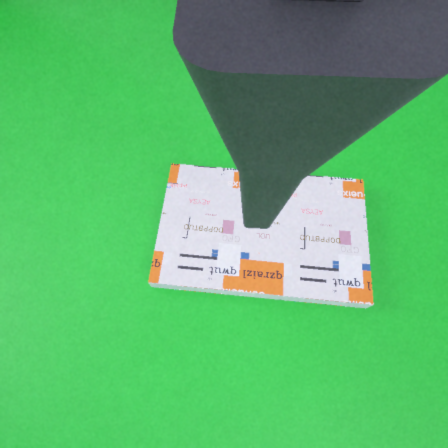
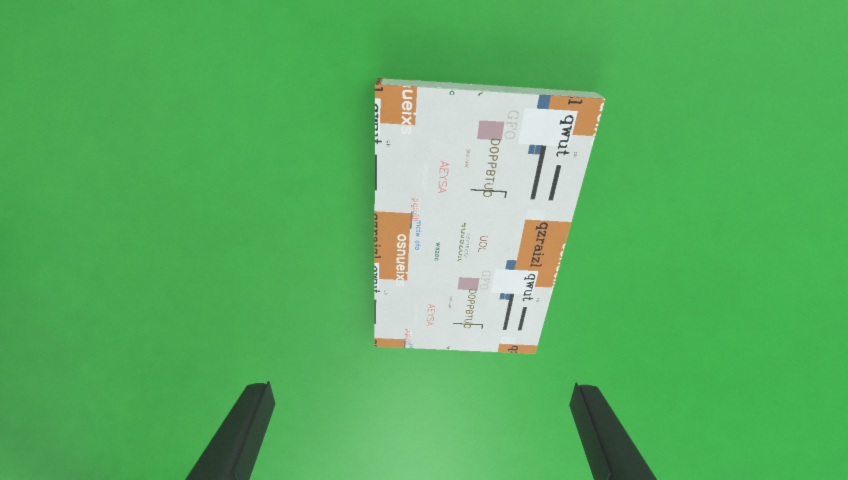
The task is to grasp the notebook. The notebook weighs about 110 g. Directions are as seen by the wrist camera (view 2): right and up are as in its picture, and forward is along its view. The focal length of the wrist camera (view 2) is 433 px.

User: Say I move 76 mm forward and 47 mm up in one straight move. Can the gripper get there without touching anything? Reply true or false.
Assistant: false
